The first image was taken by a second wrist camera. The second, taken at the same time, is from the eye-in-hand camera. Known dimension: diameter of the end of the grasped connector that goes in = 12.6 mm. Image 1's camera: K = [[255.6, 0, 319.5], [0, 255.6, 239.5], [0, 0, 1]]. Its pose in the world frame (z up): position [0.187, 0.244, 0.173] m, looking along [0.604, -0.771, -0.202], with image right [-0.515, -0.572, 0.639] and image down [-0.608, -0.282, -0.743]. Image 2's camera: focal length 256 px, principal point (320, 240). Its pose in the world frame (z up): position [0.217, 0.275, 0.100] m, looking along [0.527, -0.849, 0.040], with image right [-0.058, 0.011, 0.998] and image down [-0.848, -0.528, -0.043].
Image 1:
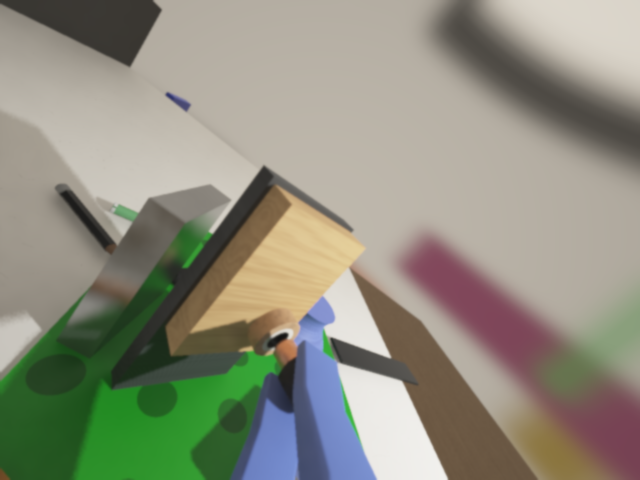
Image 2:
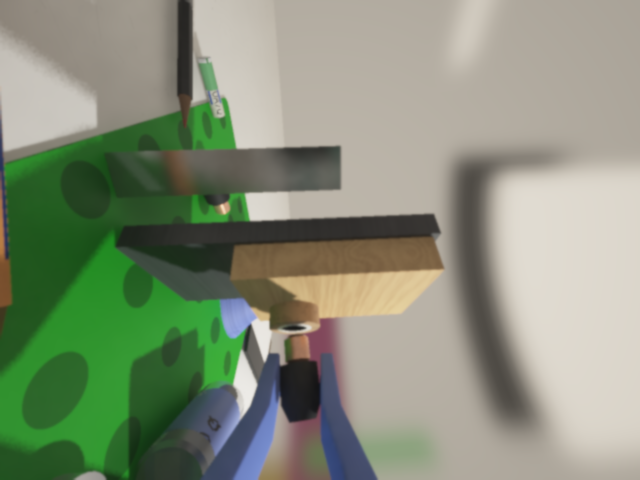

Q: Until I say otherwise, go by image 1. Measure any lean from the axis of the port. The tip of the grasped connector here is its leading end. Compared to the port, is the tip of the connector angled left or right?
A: Left.
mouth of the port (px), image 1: (278, 340)
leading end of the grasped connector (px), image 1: (282, 345)
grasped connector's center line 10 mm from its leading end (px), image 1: (291, 360)
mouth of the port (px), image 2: (294, 328)
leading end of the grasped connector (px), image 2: (295, 335)
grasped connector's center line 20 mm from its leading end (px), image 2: (299, 378)
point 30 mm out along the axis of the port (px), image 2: (294, 393)
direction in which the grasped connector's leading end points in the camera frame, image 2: [-0.14, -0.83, 0.53]
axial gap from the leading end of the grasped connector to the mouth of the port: 3.6 mm
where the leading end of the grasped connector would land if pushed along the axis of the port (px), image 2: (295, 328)
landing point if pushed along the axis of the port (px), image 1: (279, 339)

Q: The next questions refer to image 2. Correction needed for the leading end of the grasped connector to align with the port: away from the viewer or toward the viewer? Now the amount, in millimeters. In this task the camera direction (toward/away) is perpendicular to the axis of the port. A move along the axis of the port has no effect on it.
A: 0.4 mm toward
